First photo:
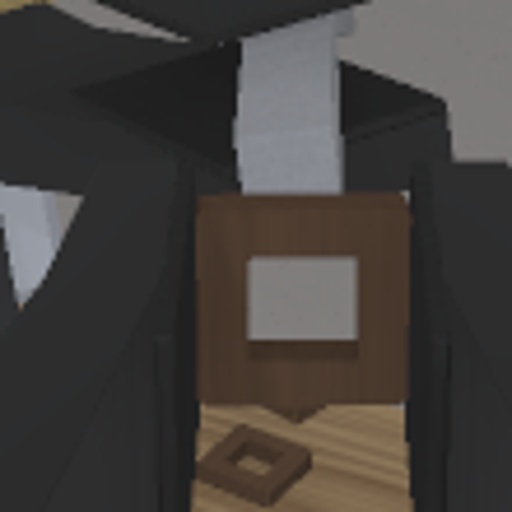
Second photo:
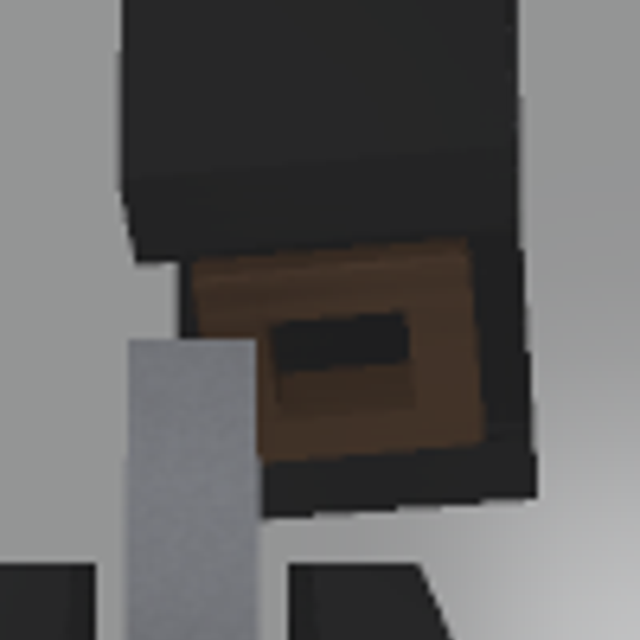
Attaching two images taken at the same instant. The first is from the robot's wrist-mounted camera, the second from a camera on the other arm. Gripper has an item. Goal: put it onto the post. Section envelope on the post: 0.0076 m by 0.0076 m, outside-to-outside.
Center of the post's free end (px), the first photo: (289, 177)
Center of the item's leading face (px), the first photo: (302, 290)
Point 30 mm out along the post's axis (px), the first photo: (286, 332)
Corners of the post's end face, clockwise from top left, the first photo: (234, 137), (332, 125), (343, 217), (247, 228)
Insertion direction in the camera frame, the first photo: [0.03, -0.40, 0.92]
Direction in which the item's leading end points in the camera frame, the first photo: [0.00, -0.40, 0.92]
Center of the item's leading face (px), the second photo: (341, 366)
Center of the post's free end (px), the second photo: (191, 382)
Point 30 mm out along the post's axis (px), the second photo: (191, 44)
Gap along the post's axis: 1.1 mm
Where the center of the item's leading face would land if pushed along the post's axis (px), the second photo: (342, 380)
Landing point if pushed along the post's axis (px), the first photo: (302, 284)
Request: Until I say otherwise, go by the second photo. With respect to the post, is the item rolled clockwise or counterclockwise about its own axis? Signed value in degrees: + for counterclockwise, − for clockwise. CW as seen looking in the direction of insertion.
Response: -7
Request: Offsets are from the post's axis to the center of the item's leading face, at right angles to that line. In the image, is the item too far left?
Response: No
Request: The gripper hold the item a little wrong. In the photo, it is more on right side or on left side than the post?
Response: Right side
